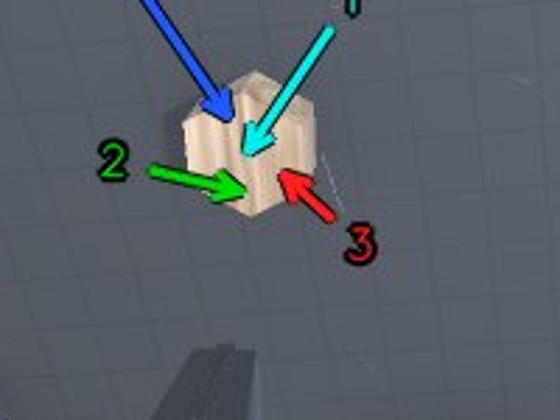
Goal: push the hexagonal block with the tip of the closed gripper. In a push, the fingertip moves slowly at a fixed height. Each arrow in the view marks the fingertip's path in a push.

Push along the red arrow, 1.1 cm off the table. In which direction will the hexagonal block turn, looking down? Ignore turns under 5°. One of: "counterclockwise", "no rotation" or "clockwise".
no rotation
